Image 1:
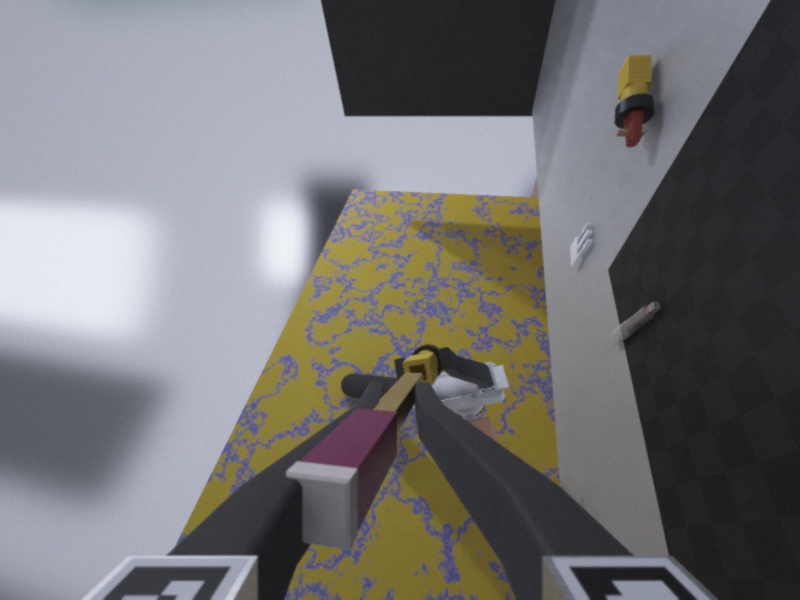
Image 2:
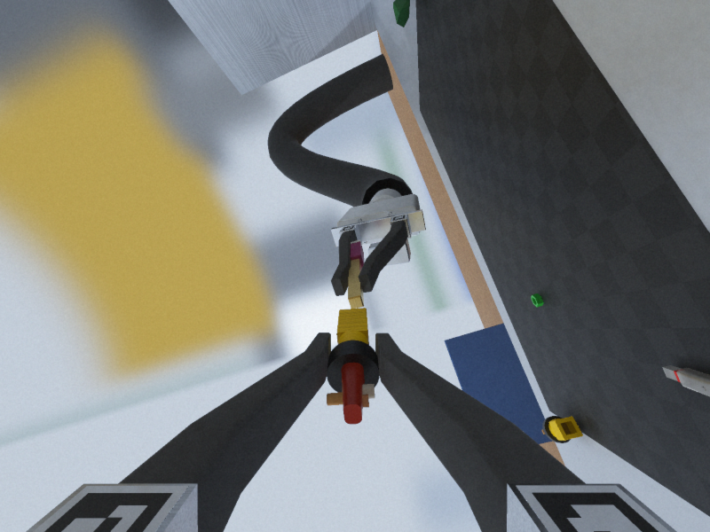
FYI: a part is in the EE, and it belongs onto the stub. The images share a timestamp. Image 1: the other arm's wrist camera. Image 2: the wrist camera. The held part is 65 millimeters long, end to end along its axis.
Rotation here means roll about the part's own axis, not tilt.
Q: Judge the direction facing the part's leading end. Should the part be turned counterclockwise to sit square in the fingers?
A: Yes
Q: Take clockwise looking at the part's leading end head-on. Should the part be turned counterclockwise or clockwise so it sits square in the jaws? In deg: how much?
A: Counterclockwise, 5°
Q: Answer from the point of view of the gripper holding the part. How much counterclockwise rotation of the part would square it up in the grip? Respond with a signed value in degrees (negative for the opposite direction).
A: -5
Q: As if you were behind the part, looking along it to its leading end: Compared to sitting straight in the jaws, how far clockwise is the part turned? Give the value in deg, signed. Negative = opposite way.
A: -5
